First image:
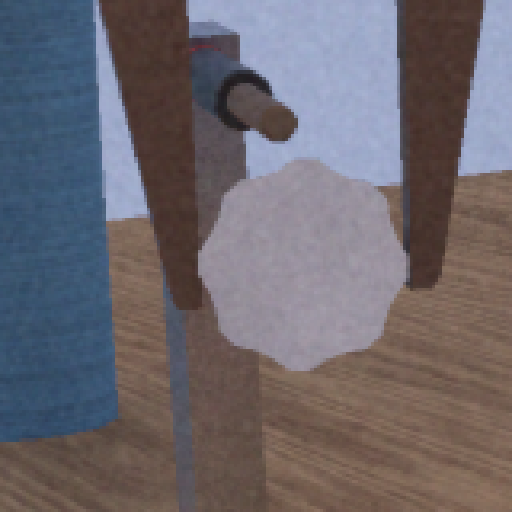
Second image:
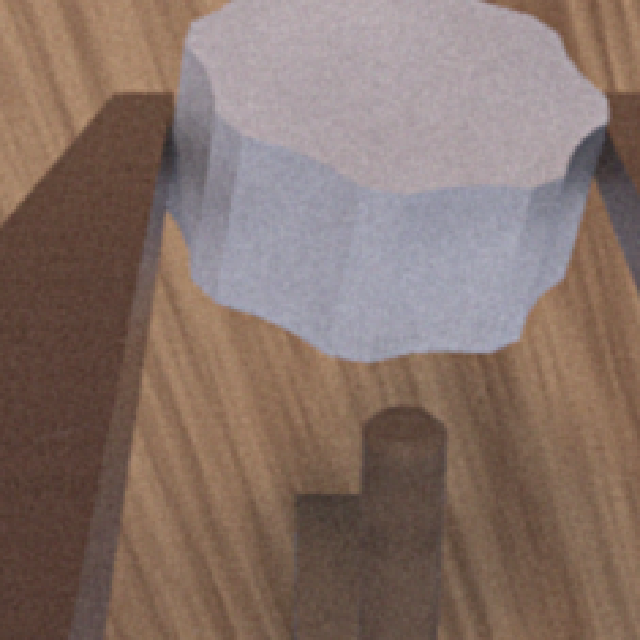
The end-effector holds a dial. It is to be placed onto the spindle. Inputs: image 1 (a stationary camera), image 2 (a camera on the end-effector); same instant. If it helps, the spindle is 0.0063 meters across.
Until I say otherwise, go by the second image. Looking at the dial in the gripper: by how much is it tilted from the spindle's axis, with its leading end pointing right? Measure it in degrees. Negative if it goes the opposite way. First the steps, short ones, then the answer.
Leading end at (363, 232)
10 mm back along its center line: (384, 134)
If it were straight, that would be at (365, 127)
The difference has a component of 18.8 px right
At about 12.25 px/mm, that's 18.8 / 12.25 = 1.5 mm
Its back end leans asin(1.5 / 10) = 9° that way, so its leading end points left
Answer: -9
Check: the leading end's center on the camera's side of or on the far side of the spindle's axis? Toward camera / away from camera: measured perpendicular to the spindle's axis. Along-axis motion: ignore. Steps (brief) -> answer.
Leading end at (363, 232), spindle at (405, 424)
Gap along the axis ≈ 3.2 mm
Pushed straight on, it lands at (362, 264)
Its miss has a component of 157.4 px away from the camera
Scale that way ≈ 7.02 px/mm
Offset = 157.4 / 7.02 = 22.4 mm
Answer: far side
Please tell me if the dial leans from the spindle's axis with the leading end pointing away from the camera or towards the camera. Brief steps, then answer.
Leading end at (363, 232)
10 mm back along its center line: (384, 134)
If it were straight, that would be at (365, 127)
The difference has a component of 5.5 px towards the camera
At about 5.58 px/mm, that's 5.5 / 5.58 = 1.0 mm
Its back end leans asin(1.0 / 10) = 6° that way, so its leading end points away from the camera
Answer: away
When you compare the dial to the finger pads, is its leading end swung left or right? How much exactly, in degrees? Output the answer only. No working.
left, 8 degrees
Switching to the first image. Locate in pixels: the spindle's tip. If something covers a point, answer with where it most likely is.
(279, 124)
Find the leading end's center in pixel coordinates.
(303, 261)
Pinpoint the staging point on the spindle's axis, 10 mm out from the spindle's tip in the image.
(287, 130)
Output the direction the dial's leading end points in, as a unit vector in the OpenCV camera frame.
[0.07, -0.18, 0.98]
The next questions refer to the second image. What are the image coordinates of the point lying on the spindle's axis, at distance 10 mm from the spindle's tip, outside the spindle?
(408, 309)
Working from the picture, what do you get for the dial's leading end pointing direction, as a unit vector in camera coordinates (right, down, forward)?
[-0.15, 0.85, 0.51]
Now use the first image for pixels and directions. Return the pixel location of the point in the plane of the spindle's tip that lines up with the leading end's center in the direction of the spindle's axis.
(300, 258)
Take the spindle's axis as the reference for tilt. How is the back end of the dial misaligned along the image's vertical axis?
Tilted up
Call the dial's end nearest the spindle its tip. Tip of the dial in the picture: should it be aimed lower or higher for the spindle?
higher
